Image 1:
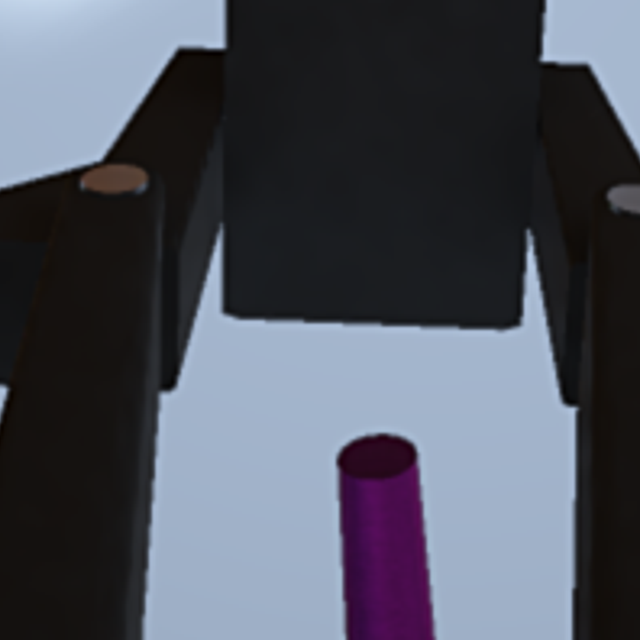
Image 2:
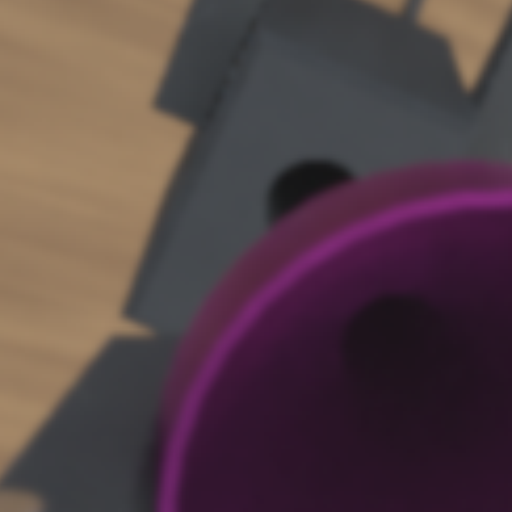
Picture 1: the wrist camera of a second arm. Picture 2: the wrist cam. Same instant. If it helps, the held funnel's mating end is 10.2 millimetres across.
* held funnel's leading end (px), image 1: [377, 456]
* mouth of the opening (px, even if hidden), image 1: [385, 245]
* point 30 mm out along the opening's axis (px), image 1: [374, 504]
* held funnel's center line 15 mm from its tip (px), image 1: [386, 590]
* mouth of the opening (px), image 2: [316, 209]
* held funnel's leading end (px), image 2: [330, 233]
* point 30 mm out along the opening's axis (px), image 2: [312, 291]
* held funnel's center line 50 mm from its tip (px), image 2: [421, 393]
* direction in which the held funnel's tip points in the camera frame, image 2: [-0.25, -0.13, 0.96]
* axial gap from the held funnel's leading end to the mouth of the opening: 21 mm
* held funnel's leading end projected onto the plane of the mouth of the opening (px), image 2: [331, 180]
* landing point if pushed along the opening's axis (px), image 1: [386, 265]

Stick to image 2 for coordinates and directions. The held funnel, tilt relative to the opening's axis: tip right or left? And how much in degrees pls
left, 7.7 degrees

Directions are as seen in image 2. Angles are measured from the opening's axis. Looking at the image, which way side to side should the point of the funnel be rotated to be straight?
Right

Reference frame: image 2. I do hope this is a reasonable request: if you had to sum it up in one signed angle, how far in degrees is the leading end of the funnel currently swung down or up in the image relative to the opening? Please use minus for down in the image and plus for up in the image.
-1.8°

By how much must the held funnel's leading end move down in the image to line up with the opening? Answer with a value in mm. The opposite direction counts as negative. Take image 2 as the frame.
3

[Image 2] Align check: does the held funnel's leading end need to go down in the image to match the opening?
yes

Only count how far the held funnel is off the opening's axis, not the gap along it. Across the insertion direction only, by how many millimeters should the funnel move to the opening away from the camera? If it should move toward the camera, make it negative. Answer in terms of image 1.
+4 mm

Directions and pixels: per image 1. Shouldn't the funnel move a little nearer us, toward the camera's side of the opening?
No
